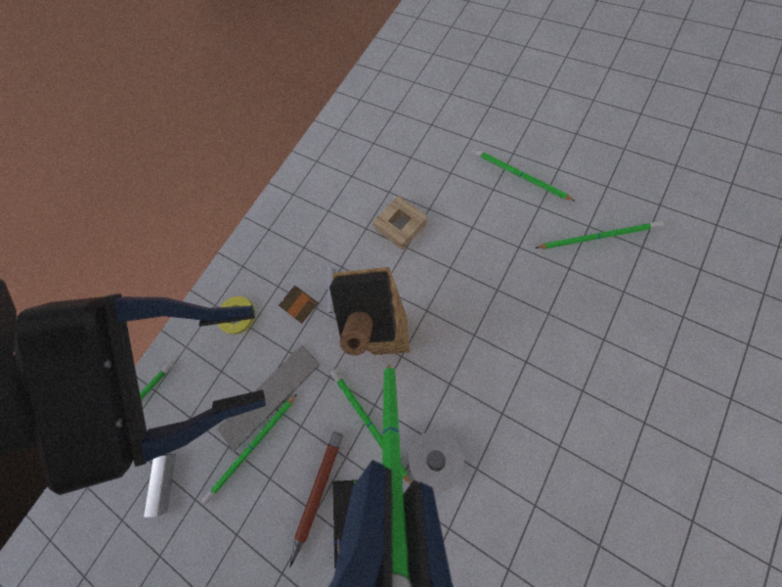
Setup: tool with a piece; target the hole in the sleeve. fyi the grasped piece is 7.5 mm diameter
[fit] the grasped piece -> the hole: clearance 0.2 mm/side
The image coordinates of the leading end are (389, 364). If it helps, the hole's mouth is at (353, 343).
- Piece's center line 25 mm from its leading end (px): (389, 383)
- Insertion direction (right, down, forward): [0.06, -0.40, 0.92]
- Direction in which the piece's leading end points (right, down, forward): [-0.01, -0.19, 0.98]
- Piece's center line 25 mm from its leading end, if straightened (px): (386, 392)
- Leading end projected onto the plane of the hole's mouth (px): (390, 358)
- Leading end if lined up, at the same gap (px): (351, 350)

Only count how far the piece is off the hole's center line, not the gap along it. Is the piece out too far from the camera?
Yes

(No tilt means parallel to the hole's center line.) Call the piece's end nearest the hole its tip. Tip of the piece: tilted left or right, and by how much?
Left by 1.7°

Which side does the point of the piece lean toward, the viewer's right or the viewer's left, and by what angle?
The viewer's left, 1.7°

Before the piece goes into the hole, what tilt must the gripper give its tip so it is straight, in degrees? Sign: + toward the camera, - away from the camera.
+12.8°

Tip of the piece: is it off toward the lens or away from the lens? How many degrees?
Away from the lens, 12.8°
